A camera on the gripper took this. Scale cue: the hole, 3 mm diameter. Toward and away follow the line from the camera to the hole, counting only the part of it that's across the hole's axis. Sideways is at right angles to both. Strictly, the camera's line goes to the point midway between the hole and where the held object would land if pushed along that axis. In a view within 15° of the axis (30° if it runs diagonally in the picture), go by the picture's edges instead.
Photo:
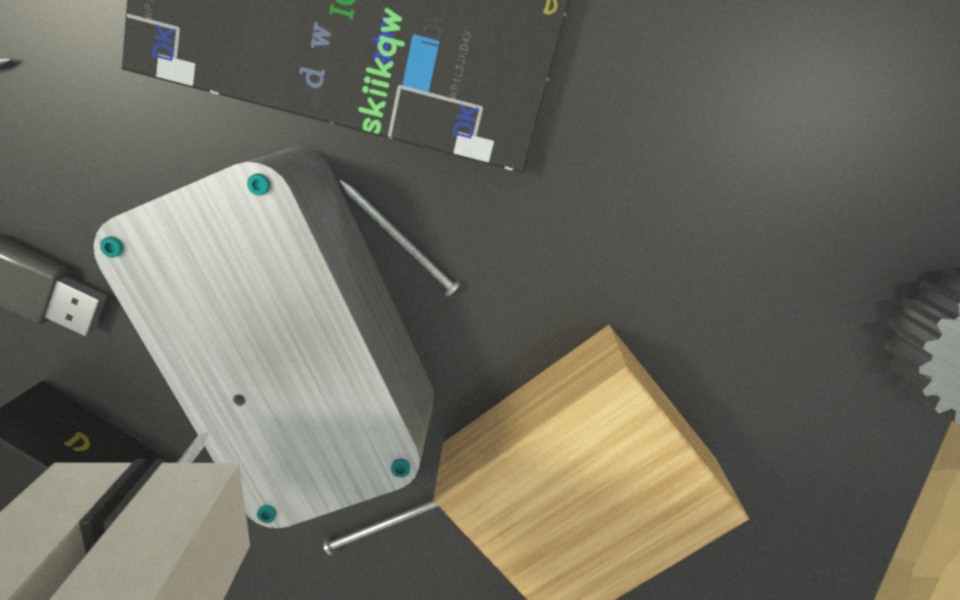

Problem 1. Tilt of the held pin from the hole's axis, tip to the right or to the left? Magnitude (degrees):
Left, 2°
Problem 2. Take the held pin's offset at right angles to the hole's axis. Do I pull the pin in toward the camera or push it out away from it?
Pull it in toward the camera, 2.2 mm.
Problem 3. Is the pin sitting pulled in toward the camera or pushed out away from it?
Pushed out away from the camera, 2.2 mm.
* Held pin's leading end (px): (208, 431)
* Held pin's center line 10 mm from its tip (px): (189, 455)
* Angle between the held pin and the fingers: 0°
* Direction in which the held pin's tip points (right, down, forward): [0.00, -0.31, 0.95]
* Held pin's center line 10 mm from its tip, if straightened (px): (187, 455)
